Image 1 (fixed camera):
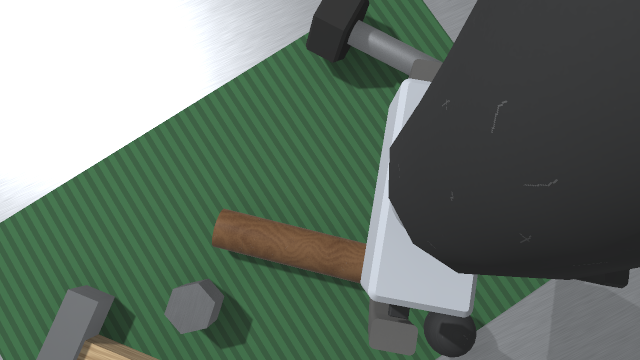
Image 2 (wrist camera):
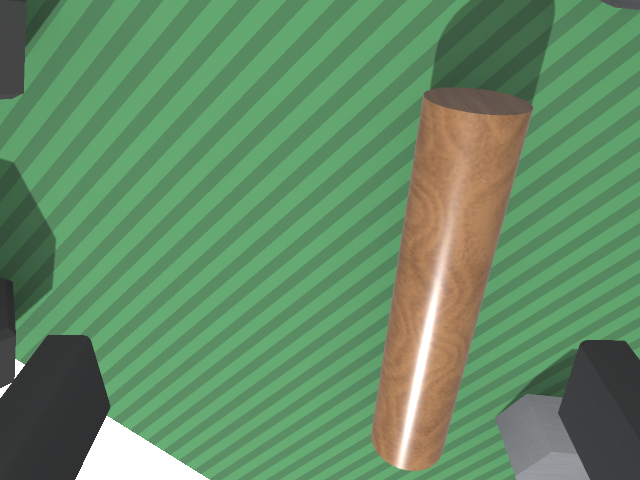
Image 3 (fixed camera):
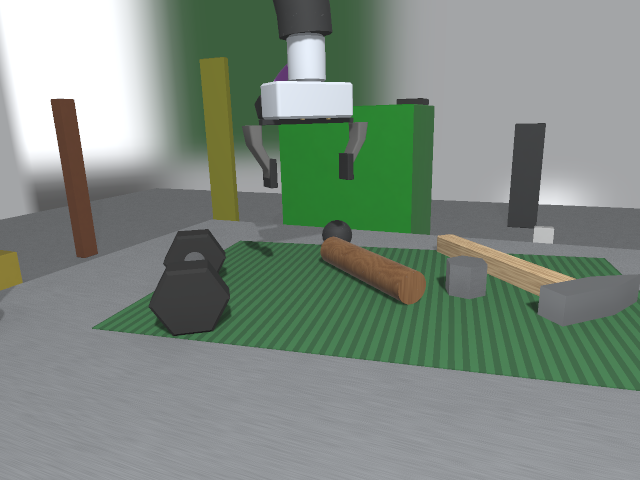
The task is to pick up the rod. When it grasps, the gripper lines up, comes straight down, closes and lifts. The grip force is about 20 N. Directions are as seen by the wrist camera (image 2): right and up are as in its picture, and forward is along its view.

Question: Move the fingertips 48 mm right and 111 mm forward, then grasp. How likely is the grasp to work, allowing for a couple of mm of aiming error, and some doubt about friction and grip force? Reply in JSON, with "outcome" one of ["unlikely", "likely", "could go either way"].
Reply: {"outcome": "likely"}

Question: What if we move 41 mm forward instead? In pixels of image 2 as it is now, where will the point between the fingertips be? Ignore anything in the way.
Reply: (328, 337)
